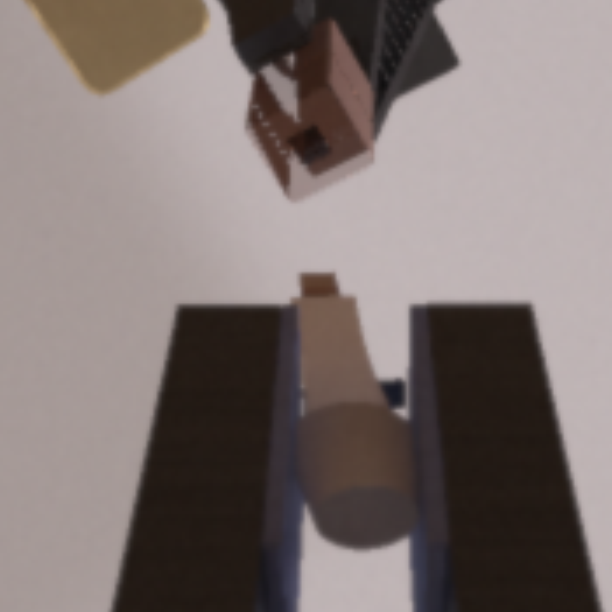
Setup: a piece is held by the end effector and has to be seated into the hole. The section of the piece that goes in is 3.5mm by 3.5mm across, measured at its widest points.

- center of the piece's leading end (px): [317, 288]
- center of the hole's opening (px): [309, 146]
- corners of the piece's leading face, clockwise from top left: [299, 272], [334, 271], [335, 305], [300, 306]
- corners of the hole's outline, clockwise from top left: [286, 140], [315, 124], [332, 152], [303, 167]
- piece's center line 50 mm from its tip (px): [360, 492]
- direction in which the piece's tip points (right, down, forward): [-0.06, -0.31, 0.95]
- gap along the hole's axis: 29.1 mm
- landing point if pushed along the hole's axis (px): [322, 168]
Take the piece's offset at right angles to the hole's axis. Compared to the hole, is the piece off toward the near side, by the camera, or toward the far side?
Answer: Toward the far side, 2.7 mm.
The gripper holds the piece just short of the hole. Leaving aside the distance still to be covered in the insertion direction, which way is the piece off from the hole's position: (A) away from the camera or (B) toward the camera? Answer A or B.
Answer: A
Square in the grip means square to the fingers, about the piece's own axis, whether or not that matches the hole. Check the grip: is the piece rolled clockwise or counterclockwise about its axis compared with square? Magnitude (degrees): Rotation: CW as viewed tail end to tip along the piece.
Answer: Can't tell exactly from this view: somewhere between 7.0° clockwise and 23.0° counterclockwise. A closer look or another angle would help.
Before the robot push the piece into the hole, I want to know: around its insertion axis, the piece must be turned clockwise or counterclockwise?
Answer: Counterclockwise
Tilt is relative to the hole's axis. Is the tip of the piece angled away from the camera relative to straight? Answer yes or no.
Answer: yes
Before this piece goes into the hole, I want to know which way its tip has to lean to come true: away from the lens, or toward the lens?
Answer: Toward the lens
